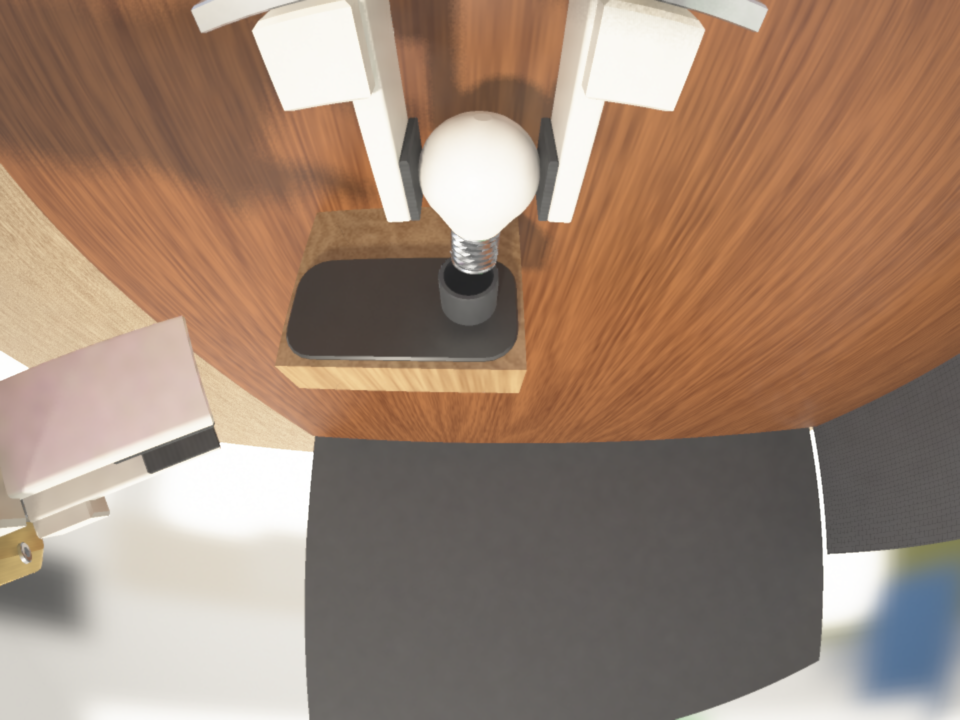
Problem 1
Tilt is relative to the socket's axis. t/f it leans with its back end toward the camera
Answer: false
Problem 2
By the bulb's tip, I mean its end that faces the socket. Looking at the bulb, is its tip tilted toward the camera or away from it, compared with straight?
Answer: toward
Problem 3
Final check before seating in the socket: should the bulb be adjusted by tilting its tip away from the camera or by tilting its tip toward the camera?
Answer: It should be adjusted by tilting its tip 6° away from the camera.
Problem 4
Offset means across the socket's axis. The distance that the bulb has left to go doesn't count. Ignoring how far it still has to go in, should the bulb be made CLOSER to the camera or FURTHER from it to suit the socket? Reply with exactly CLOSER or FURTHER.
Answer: CLOSER
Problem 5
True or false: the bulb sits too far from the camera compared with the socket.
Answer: True
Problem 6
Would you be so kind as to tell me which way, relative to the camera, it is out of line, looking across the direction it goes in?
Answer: Away from the camera
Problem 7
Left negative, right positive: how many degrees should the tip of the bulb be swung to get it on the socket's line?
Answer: 2°
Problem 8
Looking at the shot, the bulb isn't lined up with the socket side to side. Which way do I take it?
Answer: Left
